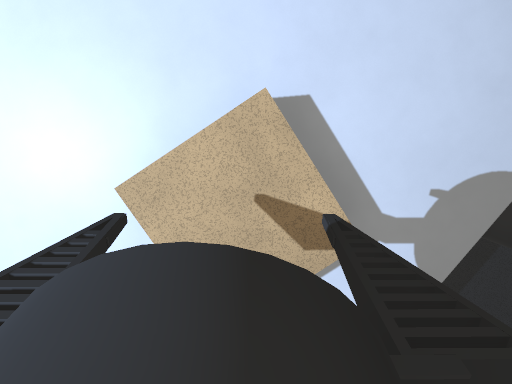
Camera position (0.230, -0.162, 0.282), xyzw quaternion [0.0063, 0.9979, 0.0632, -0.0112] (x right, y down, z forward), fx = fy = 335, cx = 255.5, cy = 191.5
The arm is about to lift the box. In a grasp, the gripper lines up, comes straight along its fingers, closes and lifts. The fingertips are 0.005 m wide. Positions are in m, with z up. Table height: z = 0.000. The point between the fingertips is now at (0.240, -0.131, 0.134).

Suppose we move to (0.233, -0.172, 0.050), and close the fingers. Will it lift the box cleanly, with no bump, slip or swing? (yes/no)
no
